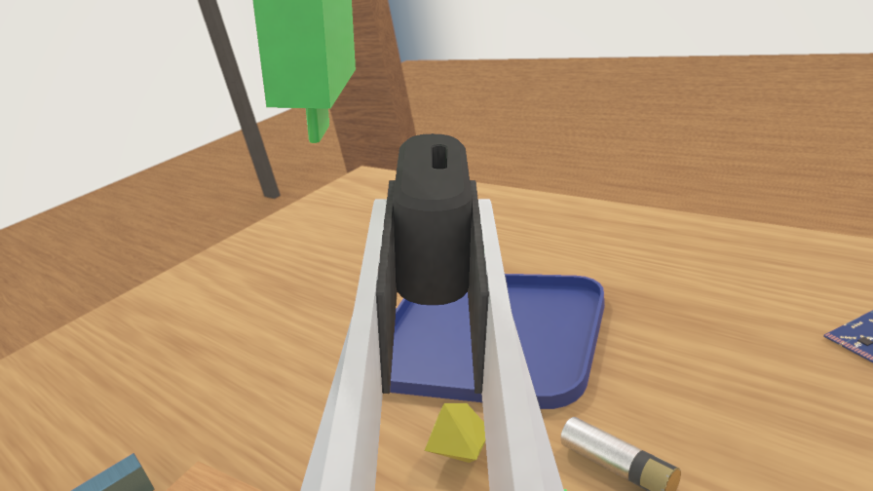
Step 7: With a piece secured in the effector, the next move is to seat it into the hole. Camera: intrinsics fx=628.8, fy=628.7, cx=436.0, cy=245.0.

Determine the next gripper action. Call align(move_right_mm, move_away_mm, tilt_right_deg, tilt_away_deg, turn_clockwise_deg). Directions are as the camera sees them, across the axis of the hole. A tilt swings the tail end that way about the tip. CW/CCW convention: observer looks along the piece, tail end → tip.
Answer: align(26.0, -10.7, 0, 0, -2)

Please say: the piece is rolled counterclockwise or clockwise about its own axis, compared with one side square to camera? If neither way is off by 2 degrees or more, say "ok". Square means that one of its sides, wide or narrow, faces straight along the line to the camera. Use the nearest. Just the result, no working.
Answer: clockwise

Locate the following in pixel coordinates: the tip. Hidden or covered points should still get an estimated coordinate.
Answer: (319,133)

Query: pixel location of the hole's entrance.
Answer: (439,156)

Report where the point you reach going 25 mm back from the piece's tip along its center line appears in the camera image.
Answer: (309,16)

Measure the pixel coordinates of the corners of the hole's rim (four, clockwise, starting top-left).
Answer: (432,144), (446,144), (447,168), (431,168)

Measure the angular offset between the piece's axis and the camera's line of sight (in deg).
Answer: 72 degrees

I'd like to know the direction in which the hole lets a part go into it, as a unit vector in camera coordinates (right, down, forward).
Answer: [0.00, 0.88, 0.48]

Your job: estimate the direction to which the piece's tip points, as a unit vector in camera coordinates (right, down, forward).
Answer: [0.00, 0.88, 0.48]

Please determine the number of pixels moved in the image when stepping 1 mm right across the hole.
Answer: 4.6

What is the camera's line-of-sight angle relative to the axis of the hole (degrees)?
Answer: 70 degrees

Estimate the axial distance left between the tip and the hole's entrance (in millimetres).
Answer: 2 mm

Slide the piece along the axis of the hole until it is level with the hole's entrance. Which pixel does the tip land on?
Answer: (320,143)

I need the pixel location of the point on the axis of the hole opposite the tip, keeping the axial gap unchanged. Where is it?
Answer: (439,146)

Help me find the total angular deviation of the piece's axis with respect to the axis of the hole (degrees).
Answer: 0 degrees
